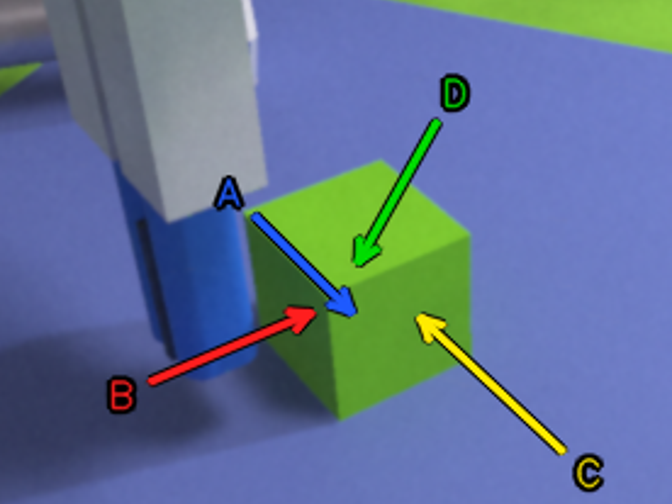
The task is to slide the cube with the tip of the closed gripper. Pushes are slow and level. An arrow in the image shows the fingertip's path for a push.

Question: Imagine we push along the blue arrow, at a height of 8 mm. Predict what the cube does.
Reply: It slides along with almost no turn.
